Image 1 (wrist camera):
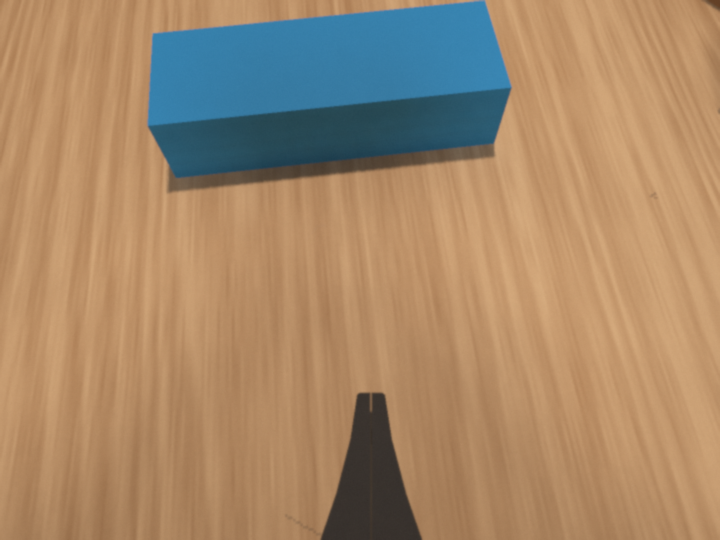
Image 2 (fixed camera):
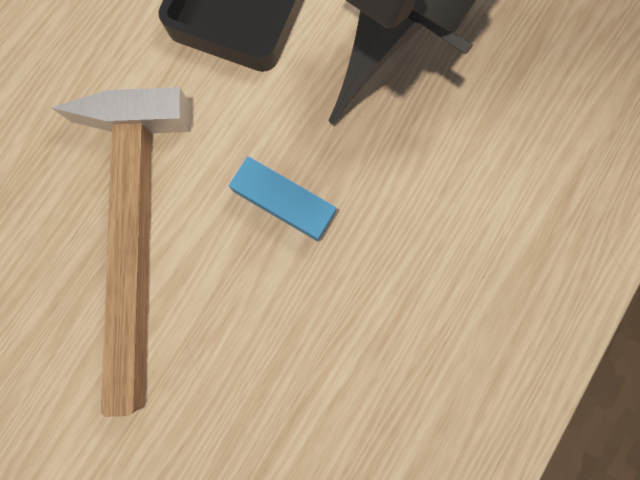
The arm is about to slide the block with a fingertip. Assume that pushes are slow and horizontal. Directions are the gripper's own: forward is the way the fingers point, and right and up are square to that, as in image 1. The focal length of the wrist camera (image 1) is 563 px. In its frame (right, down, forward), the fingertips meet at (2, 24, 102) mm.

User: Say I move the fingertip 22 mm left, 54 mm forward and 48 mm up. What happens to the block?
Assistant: It slides, and turns clockwise by about 25° (seen from above).
